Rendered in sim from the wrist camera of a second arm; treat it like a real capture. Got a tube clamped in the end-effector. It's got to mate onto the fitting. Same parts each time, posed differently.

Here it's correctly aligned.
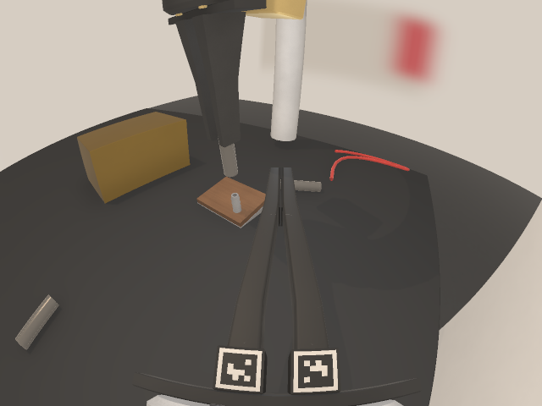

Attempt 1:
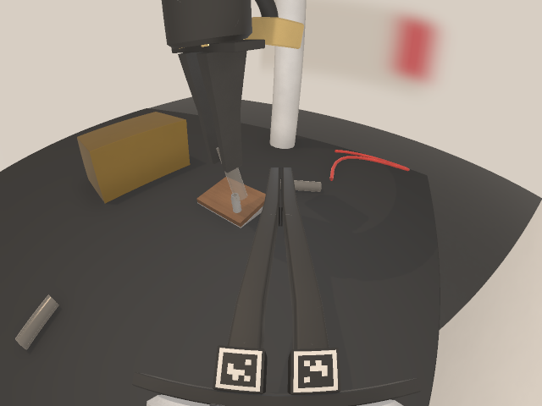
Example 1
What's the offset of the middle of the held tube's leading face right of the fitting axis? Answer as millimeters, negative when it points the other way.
6

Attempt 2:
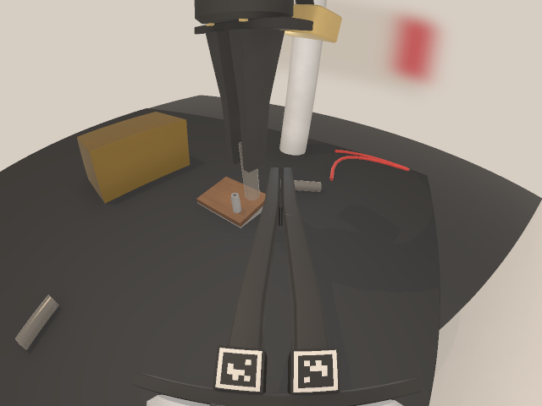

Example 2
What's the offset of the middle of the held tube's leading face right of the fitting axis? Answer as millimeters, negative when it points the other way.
16

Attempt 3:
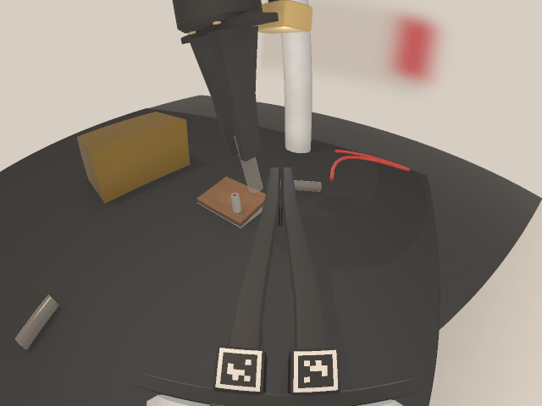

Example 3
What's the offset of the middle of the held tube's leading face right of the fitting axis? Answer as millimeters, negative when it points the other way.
21

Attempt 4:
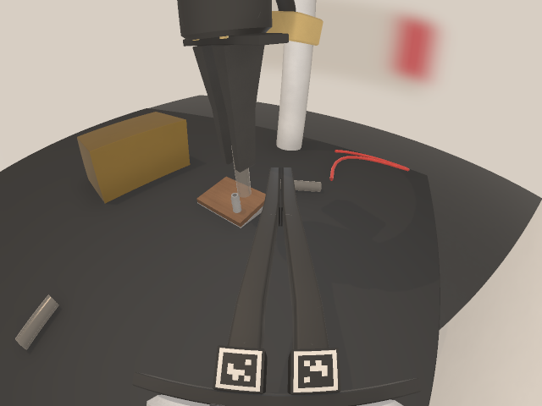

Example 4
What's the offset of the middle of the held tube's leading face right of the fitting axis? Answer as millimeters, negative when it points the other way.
10

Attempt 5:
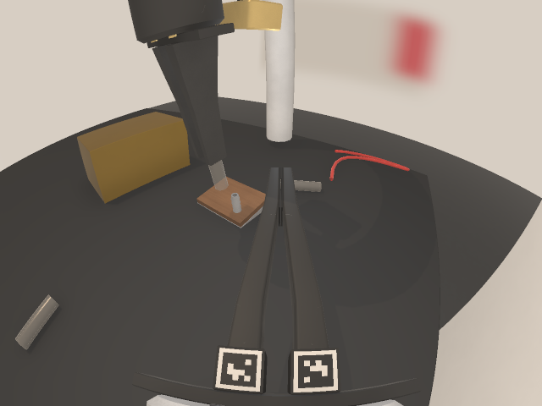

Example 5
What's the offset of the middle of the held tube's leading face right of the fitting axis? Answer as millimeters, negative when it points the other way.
-11

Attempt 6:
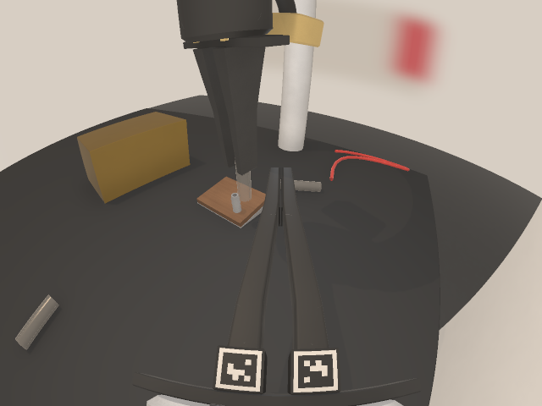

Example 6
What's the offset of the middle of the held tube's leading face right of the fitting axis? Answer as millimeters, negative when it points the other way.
9

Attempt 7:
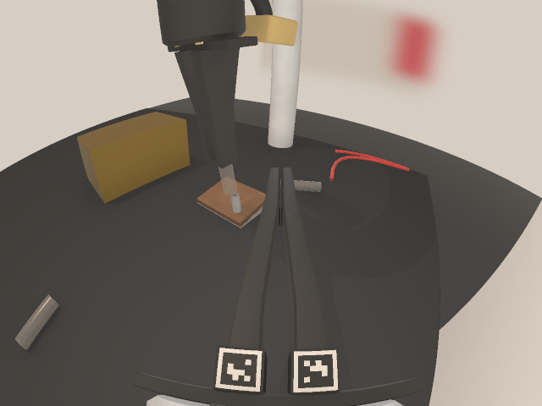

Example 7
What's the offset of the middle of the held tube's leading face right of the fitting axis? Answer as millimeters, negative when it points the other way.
-3
